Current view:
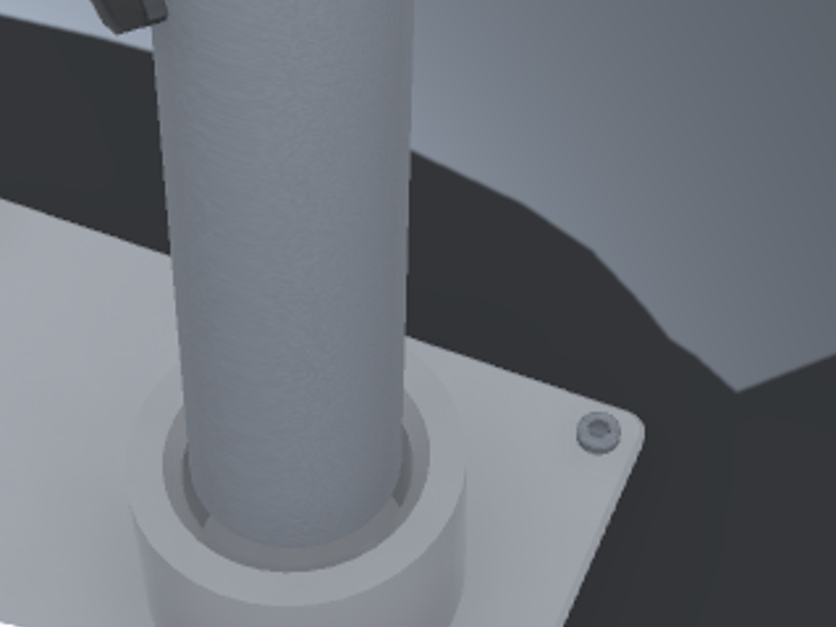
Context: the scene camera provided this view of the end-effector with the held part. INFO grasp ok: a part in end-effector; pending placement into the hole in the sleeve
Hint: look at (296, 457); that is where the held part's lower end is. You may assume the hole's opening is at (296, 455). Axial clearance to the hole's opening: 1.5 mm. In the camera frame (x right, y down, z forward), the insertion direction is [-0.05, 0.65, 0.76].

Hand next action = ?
Shift the part 1 mm farther from the camera. Then slide it straight in.
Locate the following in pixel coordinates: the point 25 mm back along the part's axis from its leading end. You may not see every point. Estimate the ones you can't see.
(292, 326)
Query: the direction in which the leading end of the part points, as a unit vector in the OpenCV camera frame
[-0.08, 0.66, 0.75]
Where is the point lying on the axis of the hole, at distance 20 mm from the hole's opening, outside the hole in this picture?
(288, 355)
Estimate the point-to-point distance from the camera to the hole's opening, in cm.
29.1 cm
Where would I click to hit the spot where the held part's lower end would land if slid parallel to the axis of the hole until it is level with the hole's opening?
(296, 464)
